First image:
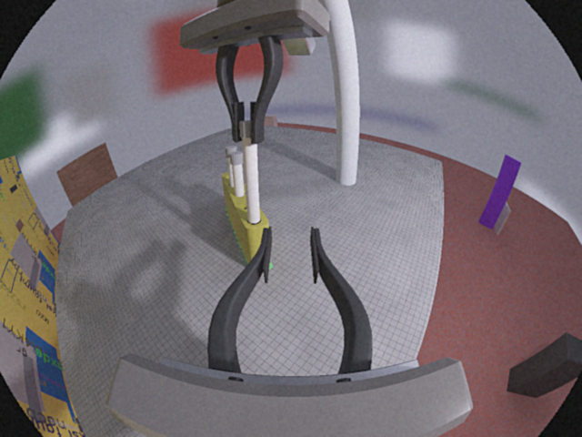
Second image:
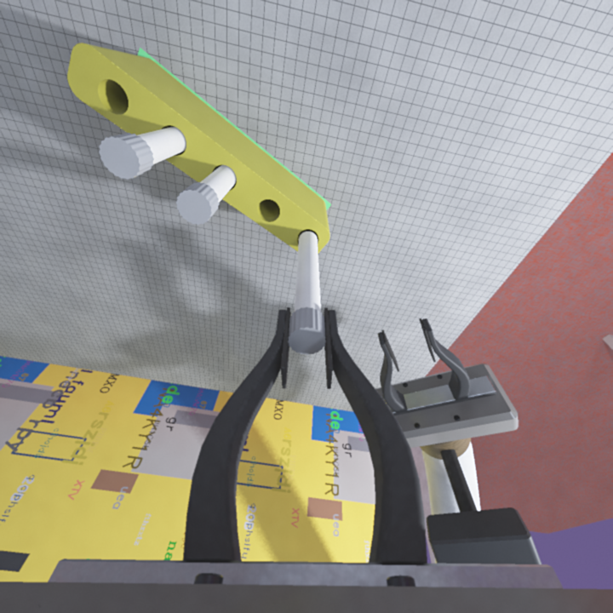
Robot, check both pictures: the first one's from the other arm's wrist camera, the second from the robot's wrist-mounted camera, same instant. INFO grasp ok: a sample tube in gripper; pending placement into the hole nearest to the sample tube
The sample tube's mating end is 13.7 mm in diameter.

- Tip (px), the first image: x=254, y=220
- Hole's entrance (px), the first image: x=254, y=220
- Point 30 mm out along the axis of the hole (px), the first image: x=252, y=197
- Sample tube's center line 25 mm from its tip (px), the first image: x=252, y=201
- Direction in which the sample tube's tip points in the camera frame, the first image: [-0.04, 0.80, 0.60]
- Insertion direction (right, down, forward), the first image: [-0.04, 0.80, 0.60]
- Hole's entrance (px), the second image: x=307, y=239
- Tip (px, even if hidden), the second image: x=307, y=239
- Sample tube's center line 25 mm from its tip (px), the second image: x=307, y=254
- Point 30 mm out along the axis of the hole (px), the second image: x=307, y=257
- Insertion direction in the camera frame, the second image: [0.01, -0.61, 0.80]
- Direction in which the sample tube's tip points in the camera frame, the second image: [0.01, -0.61, 0.80]
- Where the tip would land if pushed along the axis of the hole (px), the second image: x=307, y=239
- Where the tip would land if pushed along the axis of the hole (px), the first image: x=254, y=220
